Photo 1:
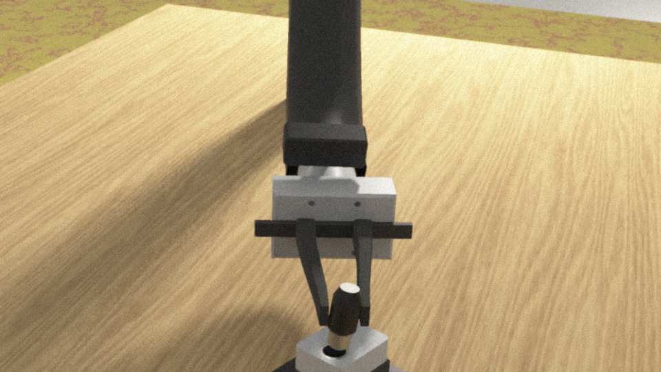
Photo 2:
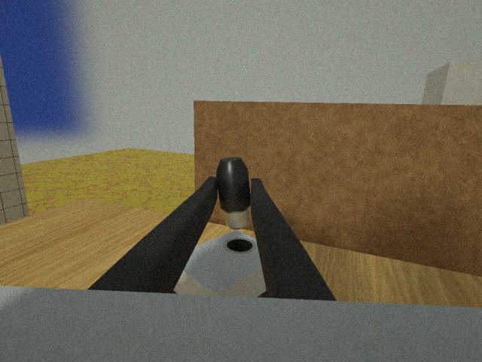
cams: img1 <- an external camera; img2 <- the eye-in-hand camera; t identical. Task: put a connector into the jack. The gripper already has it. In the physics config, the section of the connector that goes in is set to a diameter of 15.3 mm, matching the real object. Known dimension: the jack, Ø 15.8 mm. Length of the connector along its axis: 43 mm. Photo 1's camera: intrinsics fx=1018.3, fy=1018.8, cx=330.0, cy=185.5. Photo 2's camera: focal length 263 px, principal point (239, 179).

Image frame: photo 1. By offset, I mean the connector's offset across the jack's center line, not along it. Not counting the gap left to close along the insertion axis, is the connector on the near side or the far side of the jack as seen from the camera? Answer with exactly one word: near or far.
near
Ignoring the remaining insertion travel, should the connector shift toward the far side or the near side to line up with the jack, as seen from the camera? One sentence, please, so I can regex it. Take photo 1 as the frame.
It should shift toward the far side.
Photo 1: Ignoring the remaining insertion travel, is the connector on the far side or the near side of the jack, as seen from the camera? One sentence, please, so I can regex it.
It is on the near side.
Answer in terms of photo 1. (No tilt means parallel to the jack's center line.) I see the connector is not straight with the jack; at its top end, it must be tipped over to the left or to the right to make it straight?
It must be tipped to the left.
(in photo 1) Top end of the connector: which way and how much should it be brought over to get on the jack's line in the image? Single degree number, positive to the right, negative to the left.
-7°
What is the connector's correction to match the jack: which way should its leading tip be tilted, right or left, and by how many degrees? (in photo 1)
Right, 7 degrees
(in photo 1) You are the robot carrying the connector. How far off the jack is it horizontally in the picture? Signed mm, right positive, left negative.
+2.2 mm
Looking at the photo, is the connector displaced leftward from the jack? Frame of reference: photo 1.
No
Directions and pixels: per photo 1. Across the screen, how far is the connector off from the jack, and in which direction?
2.2 mm to the right
